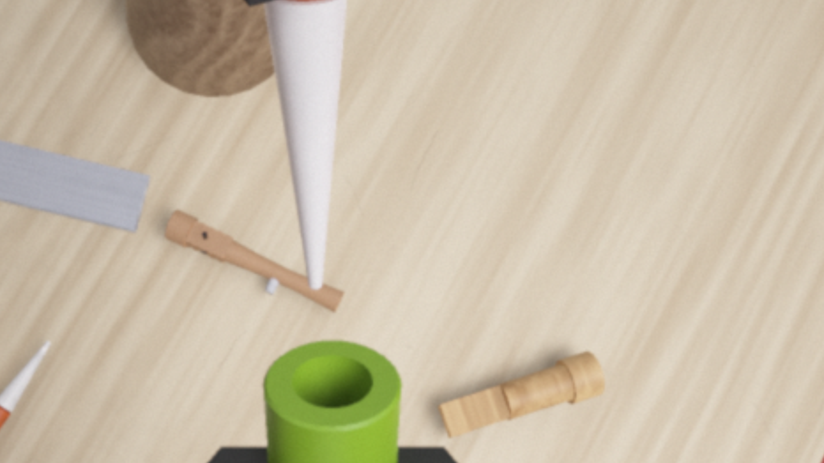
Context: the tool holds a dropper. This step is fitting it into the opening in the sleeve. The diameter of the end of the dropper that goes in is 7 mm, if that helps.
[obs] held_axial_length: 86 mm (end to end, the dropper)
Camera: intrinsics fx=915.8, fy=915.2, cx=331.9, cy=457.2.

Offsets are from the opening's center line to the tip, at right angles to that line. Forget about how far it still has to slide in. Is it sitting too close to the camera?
Yes
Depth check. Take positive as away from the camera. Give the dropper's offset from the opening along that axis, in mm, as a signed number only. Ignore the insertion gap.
-2
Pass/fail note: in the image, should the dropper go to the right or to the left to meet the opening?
To the right
